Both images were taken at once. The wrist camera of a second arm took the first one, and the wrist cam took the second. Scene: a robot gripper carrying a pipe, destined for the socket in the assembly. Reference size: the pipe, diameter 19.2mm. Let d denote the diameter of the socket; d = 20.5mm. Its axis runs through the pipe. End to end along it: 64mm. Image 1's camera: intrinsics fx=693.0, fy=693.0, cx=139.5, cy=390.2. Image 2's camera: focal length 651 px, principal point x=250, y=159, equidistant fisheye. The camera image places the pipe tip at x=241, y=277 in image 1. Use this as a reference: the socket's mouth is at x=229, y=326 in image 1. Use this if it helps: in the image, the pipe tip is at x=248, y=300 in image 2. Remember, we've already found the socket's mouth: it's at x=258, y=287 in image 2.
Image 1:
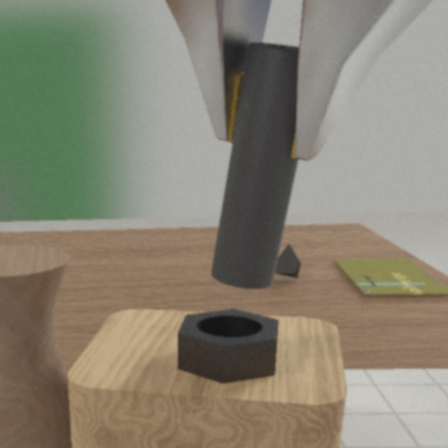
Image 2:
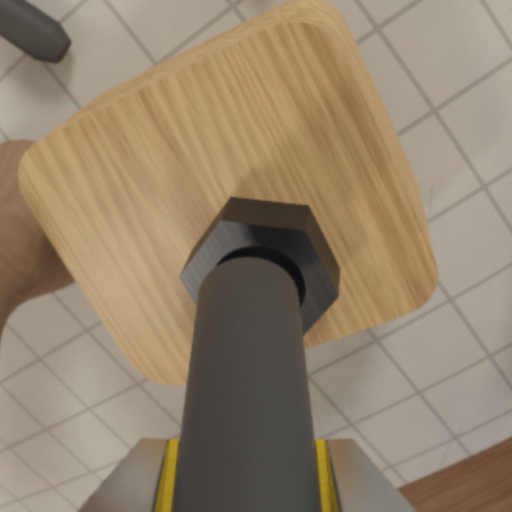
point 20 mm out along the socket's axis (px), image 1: x=232, y=262
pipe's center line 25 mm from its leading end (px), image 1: x=256, y=196
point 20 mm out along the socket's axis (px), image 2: x=243, y=343
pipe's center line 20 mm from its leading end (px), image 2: x=247, y=366
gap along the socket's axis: 14.2 mm
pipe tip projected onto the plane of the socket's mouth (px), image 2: x=258, y=264
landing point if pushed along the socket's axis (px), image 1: x=239, y=320
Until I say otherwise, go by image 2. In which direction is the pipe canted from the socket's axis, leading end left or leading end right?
left
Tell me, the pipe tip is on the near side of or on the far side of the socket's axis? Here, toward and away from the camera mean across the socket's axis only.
near side
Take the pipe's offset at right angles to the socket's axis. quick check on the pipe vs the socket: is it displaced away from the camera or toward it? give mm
toward the camera, 5.8 mm
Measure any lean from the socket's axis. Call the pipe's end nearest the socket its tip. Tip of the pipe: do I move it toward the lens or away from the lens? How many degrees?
Toward the lens, 2°
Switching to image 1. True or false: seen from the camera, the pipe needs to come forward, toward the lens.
True
